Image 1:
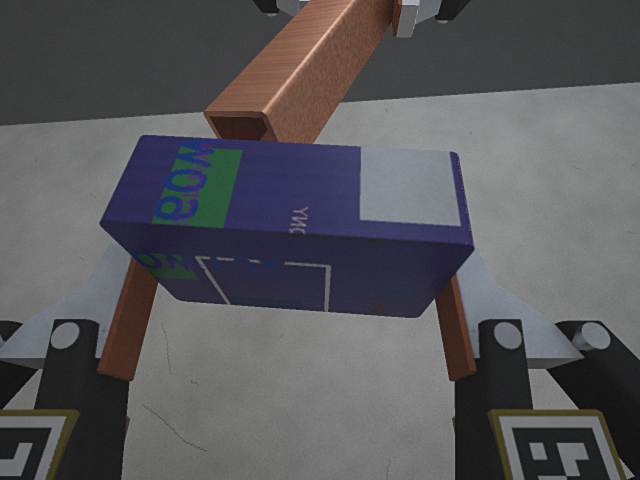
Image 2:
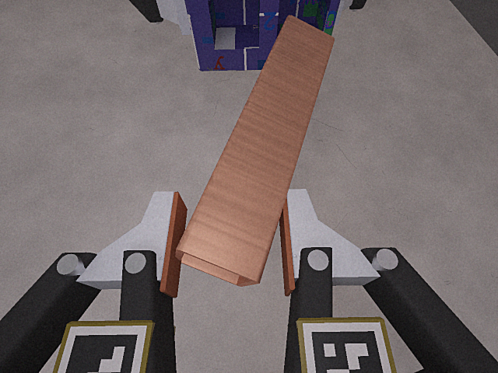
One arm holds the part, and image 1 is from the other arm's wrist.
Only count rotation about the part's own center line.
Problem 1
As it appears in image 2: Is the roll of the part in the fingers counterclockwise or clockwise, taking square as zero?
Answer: clockwise

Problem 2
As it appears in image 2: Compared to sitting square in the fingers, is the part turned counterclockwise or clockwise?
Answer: clockwise
